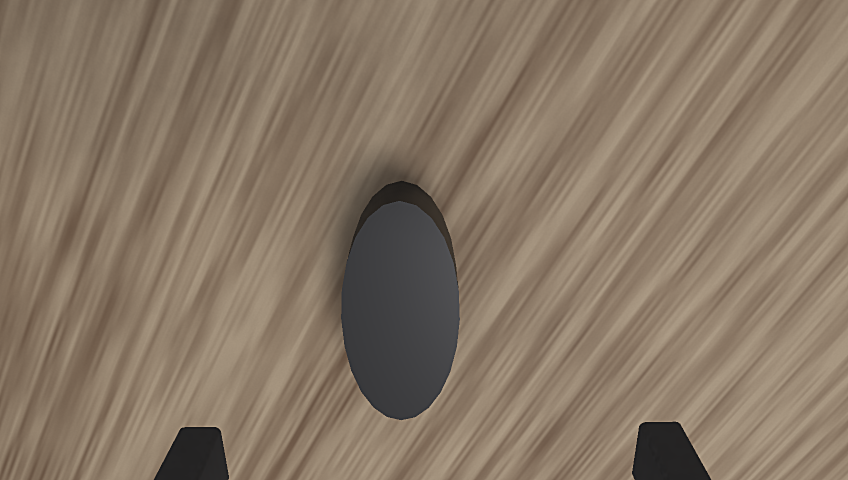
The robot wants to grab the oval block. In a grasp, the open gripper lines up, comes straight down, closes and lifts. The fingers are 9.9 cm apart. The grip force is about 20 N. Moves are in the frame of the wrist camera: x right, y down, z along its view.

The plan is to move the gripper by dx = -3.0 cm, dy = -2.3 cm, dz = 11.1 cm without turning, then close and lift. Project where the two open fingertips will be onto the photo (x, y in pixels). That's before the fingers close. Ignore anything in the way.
(237, 309) and (474, 306)

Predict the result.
It's held firmly, and lifts cleanly.
